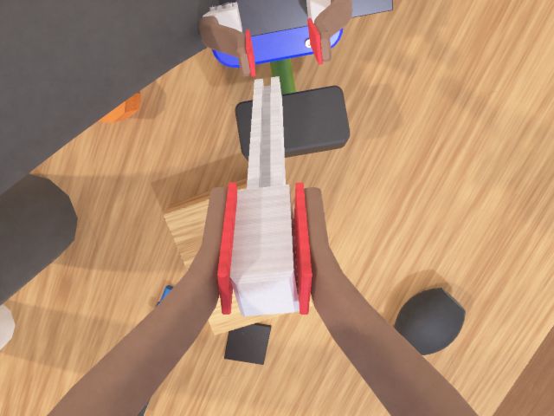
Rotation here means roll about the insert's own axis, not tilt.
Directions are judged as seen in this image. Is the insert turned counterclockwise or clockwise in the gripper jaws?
Counterclockwise
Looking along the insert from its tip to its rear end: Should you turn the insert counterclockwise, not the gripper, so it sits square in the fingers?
Yes
